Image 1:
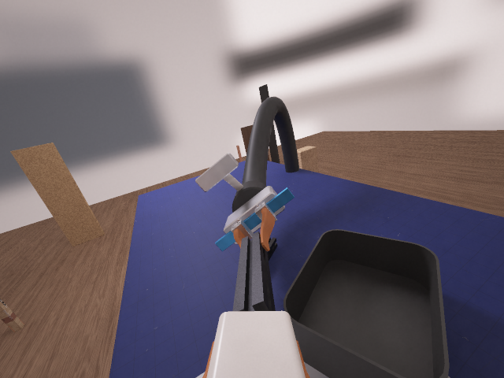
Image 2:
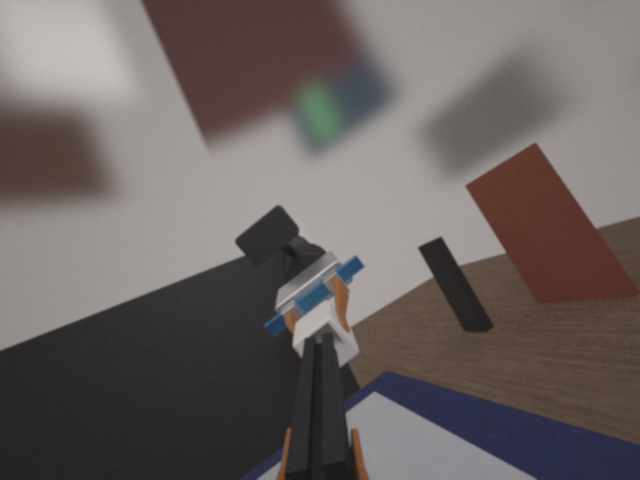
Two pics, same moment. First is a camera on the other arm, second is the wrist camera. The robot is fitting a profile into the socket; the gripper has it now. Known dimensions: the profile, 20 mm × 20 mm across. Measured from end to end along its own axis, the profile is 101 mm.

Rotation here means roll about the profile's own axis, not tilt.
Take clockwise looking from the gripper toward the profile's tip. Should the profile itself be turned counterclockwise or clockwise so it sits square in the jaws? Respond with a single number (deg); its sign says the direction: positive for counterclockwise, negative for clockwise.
-13
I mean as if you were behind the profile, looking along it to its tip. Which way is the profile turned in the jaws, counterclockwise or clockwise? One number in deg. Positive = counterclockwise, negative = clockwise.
13
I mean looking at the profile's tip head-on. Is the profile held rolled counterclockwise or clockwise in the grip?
Clockwise
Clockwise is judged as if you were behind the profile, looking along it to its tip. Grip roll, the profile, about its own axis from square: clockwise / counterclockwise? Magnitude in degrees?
13 degrees counterclockwise
